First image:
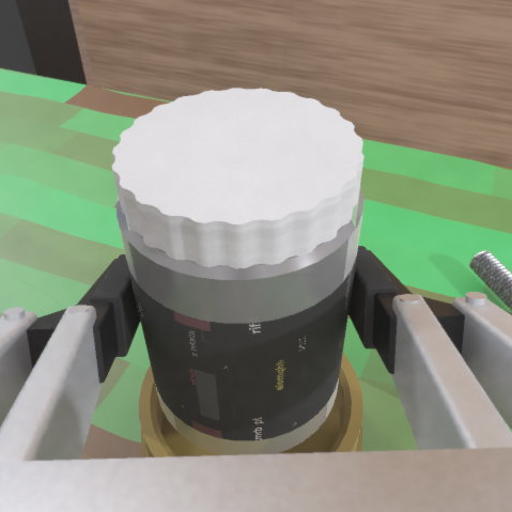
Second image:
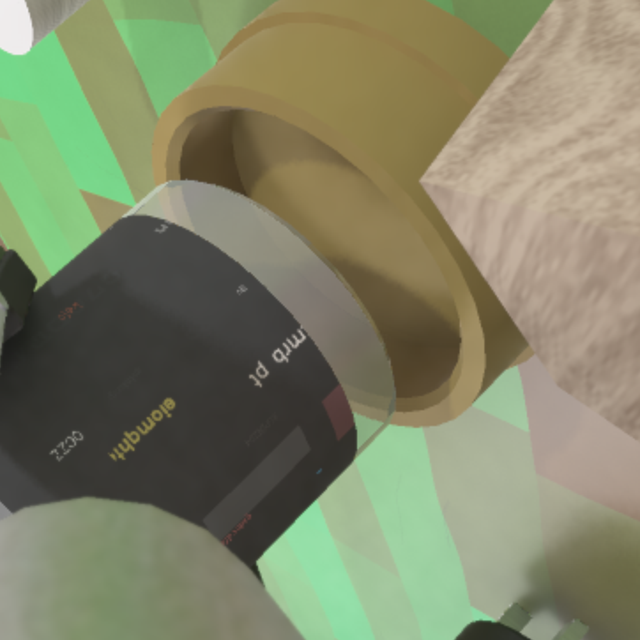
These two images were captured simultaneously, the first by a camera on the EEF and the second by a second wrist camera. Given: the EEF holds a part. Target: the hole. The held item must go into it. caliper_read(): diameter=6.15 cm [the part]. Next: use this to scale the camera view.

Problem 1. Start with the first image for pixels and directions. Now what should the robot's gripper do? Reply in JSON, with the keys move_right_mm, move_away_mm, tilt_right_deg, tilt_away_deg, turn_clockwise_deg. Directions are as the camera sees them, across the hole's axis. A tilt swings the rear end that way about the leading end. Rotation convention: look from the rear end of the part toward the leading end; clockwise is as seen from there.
{"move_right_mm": 1.0, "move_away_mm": 0.8, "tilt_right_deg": 0, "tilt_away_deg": 0, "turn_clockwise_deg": 0}
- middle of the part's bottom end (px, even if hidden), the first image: (246, 377)
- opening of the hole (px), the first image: (249, 393)
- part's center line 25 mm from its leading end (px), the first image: (244, 330)
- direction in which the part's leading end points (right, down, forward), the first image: [0.04, 0.73, 0.68]
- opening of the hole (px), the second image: (299, 270)
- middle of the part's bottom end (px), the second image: (266, 310)
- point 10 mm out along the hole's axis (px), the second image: (264, 303)
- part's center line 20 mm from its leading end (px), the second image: (192, 379)
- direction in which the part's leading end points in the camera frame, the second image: [0.72, -0.66, 0.23]
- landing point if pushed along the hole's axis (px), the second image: (305, 274)
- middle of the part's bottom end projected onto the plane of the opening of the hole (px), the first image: (247, 395)
